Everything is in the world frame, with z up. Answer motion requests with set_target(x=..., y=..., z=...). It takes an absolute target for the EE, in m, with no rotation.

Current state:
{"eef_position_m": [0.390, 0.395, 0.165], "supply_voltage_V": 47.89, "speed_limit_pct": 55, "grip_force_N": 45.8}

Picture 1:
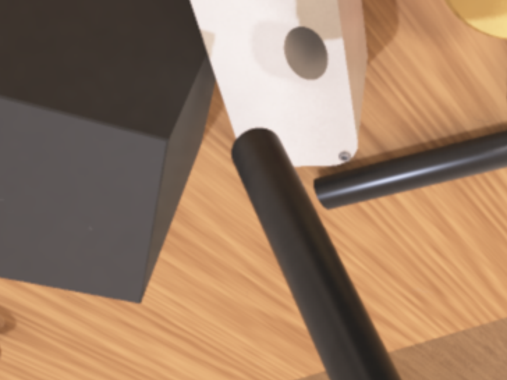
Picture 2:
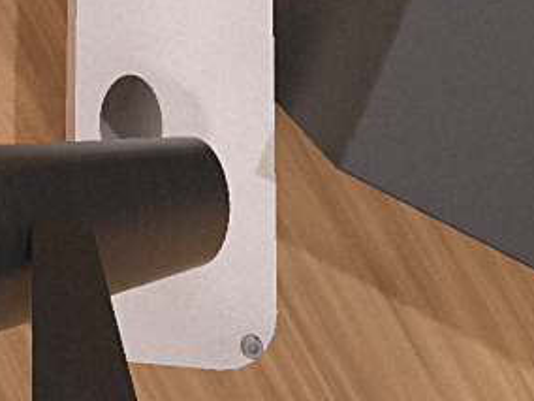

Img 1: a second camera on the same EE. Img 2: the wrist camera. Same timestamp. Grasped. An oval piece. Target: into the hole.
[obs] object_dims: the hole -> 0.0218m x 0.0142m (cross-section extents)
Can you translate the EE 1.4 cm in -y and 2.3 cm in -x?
set_target(x=0.367, y=0.381, z=0.165)
